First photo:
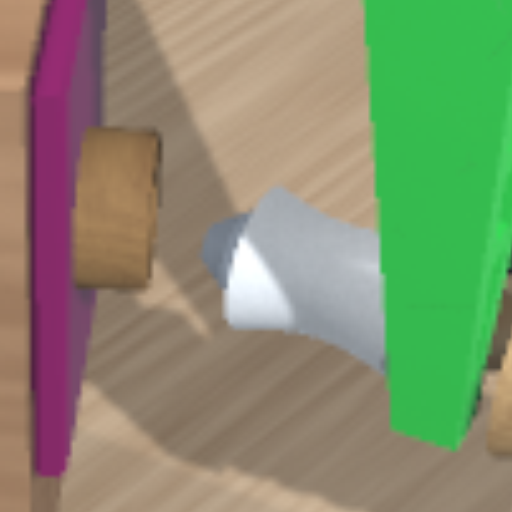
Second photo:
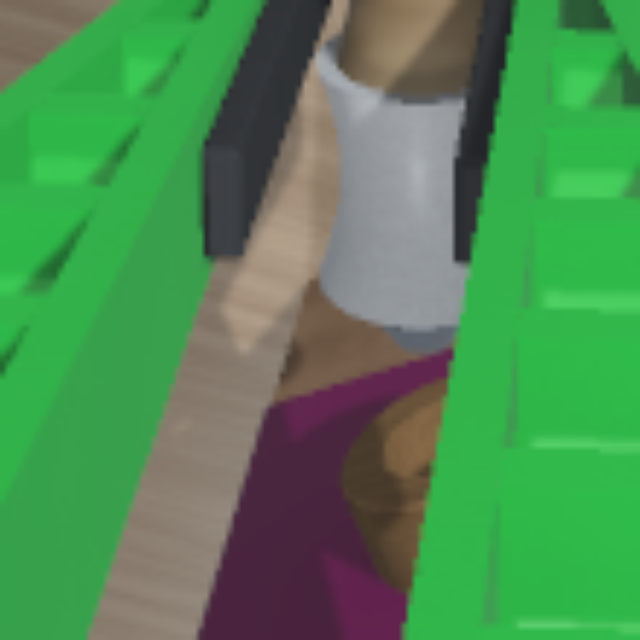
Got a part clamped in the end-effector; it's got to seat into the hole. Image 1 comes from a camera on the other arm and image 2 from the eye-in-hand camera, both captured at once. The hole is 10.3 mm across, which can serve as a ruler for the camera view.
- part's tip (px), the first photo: (209, 242)
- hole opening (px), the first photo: (153, 211)
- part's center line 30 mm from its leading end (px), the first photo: (477, 326)
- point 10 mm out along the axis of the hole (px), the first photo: (248, 217)
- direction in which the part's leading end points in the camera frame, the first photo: [-0.86, -0.33, 0.40]
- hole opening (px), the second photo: (445, 432)
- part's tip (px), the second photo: (424, 338)
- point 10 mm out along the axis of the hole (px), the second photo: (398, 320)
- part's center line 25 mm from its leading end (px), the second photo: (424, 33)
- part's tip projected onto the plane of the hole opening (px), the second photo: (452, 405)
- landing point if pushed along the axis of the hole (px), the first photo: (152, 238)
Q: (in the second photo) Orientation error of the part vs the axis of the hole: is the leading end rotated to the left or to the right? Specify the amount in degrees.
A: left, 20°
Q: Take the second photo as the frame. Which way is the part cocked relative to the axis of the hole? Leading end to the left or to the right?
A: left
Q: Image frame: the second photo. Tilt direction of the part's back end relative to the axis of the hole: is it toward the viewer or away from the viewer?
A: toward
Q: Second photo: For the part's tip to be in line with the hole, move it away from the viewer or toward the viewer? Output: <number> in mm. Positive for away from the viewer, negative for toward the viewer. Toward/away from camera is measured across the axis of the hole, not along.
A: -3.4
